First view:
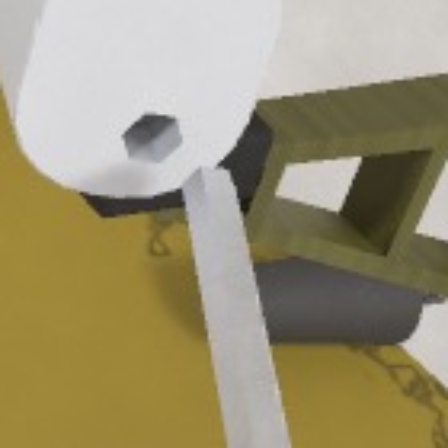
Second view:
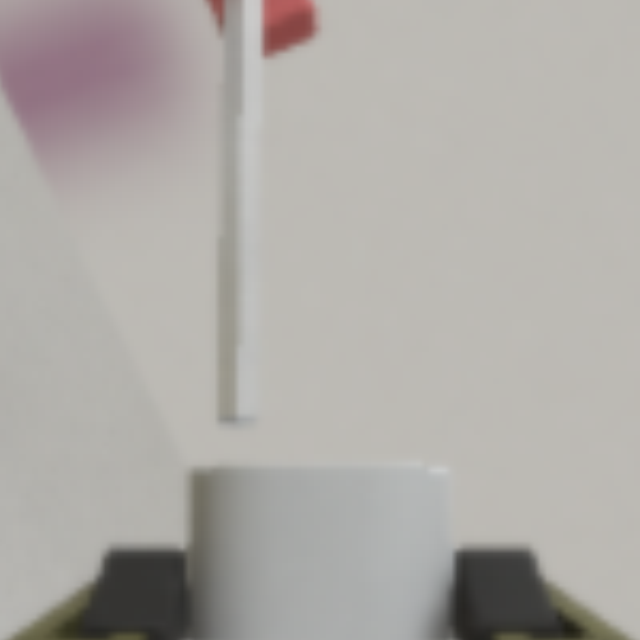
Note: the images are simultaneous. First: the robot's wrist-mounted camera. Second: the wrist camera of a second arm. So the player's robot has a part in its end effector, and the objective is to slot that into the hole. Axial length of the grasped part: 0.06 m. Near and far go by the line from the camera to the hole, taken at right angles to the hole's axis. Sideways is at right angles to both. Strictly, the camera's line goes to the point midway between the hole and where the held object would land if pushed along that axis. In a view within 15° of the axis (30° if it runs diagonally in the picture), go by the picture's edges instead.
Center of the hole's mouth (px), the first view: [152, 138]
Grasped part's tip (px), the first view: [208, 185]
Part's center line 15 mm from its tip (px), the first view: [231, 304]
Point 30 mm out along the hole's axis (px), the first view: [249, 393]
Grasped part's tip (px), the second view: [237, 423]
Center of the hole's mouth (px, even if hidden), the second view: [252, 468]
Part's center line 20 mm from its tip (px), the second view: [239, 211]
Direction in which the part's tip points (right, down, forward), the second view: [0.00, 0.95, -0.32]
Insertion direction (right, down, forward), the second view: [0.00, 0.98, -0.20]
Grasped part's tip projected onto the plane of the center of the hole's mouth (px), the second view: [236, 466]
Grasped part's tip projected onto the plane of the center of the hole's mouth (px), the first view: [197, 157]

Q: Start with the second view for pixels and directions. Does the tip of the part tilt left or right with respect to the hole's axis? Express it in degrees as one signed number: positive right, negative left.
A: 0

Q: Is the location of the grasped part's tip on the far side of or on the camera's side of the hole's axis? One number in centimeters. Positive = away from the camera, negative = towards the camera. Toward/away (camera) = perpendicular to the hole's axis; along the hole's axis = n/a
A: -0.4

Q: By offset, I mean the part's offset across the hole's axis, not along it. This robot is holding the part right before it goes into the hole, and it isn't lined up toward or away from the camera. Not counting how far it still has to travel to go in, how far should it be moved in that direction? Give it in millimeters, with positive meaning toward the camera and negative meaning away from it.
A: -4 mm

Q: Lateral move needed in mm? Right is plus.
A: 1 mm

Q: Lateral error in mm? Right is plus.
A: -1 mm

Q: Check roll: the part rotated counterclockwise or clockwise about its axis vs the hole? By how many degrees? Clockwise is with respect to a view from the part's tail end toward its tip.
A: 4° counterclockwise

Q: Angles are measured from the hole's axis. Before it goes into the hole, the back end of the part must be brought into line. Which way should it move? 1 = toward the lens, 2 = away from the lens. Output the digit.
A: 1

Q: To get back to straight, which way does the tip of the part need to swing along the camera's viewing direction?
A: Away from the camera
